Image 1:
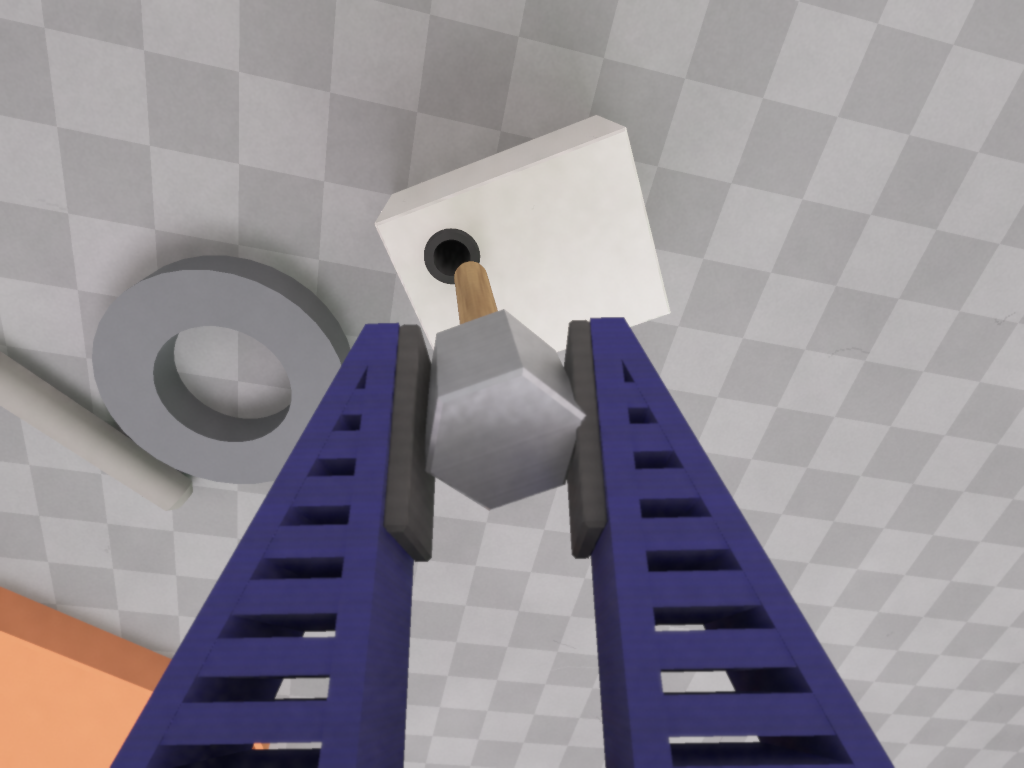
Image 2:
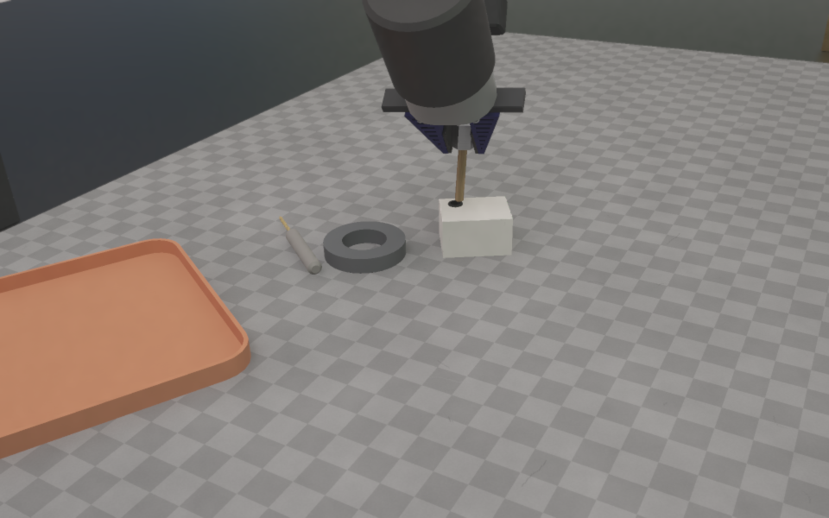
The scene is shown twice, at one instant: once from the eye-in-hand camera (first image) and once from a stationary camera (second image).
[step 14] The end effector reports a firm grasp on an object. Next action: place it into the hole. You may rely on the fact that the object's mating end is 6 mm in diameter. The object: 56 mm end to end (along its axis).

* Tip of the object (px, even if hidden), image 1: [470, 277]
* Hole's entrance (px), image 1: [451, 258]
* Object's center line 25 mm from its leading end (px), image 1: [481, 328]
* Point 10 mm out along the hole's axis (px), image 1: [450, 275]
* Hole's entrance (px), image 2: [455, 202]
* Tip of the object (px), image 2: [459, 200]
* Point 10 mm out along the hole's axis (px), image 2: [455, 189]
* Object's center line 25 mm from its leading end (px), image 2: [461, 166]
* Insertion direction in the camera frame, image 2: [0.03, 0.88, 0.48]
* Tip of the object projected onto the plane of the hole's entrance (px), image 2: [459, 204]
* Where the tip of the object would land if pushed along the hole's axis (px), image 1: [470, 271]

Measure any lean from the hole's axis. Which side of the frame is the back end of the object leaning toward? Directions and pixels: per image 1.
Right

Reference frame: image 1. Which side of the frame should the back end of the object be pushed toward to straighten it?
Left

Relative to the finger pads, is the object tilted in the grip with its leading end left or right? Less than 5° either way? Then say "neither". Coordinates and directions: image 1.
Left

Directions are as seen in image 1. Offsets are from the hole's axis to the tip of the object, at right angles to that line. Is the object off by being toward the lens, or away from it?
Away from the lens, 2.2 mm.

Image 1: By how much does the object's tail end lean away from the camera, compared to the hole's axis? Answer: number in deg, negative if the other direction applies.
-1
